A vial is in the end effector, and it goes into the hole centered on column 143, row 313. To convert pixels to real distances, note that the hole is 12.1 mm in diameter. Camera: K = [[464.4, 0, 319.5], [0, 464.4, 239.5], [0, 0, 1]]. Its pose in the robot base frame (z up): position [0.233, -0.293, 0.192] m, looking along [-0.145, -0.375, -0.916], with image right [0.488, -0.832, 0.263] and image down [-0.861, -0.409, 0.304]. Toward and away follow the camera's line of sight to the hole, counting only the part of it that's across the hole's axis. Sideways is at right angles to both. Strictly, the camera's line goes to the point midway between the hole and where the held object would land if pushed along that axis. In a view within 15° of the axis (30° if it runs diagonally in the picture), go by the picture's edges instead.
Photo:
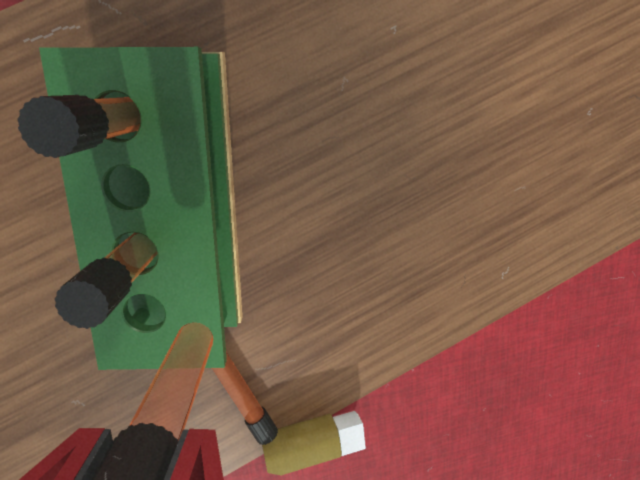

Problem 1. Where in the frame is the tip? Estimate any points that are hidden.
[195, 337]
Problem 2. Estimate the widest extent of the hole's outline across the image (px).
43 px
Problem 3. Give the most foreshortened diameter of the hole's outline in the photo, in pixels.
36 px
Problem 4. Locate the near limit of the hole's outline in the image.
[152, 297]
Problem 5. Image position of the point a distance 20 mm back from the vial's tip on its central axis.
[178, 379]
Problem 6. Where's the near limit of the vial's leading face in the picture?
[203, 324]
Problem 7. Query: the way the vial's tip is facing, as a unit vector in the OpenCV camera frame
[-0.07, -0.23, 0.97]
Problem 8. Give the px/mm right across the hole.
3.5
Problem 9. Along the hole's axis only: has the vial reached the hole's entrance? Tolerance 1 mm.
No
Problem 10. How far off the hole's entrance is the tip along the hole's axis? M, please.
0.0180 m
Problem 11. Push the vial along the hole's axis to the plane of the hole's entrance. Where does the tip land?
[210, 305]
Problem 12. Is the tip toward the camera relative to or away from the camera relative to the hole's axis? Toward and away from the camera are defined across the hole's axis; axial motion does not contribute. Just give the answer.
Toward
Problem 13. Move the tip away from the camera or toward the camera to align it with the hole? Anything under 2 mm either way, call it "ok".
Away
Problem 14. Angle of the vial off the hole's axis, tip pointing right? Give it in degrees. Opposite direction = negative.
0
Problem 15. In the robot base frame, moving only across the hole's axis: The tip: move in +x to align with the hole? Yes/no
No
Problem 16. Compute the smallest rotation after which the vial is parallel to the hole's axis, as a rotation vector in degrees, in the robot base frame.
[0, -6, 1]
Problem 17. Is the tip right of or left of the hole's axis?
Right
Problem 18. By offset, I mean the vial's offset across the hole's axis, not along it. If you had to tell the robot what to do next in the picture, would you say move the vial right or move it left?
I'd say move it left.
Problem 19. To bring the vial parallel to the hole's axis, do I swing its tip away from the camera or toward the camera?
Toward
